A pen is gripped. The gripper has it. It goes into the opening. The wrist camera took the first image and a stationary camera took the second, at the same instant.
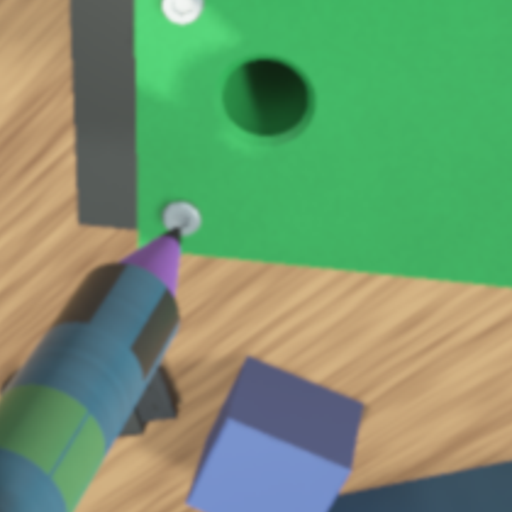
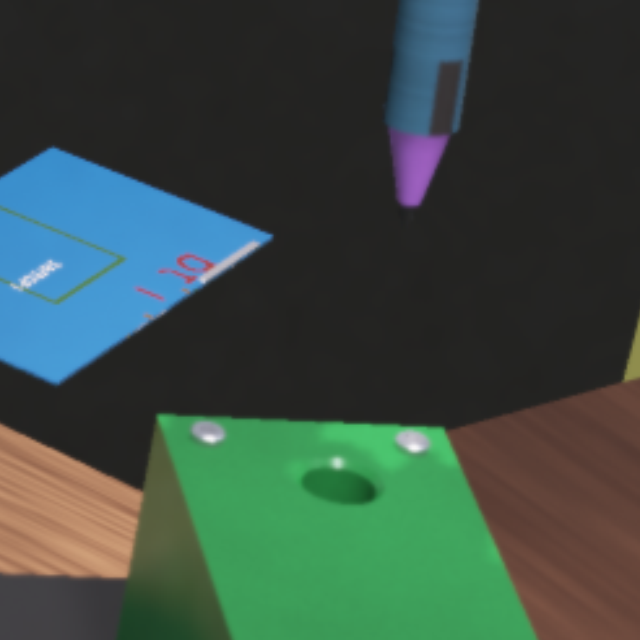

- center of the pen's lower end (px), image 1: (177, 230)
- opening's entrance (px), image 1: (263, 101)
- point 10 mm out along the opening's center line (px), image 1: (248, 139)
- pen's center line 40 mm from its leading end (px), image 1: (3, 504)
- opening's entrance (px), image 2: (339, 480)
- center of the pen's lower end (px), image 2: (405, 227)
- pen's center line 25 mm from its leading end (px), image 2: (434, 31)
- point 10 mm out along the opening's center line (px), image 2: (354, 412)
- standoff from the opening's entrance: 35 mm
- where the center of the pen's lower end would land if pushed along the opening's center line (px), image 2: (352, 471)
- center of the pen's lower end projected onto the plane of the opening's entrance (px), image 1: (242, 82)
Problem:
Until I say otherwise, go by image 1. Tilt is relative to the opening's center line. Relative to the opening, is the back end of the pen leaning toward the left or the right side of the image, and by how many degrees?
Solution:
Toward the left side, 5 degrees
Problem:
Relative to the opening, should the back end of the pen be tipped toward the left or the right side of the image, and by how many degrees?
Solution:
Toward the right side, 5 degrees
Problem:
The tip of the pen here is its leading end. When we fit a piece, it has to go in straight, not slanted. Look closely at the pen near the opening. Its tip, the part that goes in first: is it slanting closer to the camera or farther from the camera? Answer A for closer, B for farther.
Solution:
A
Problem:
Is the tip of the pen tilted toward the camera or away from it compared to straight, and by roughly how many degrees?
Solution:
Toward the camera, 4°
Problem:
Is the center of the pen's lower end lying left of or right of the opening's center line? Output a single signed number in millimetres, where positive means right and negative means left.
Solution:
-3
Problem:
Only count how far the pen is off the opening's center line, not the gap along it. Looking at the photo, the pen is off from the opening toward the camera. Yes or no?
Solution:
Yes
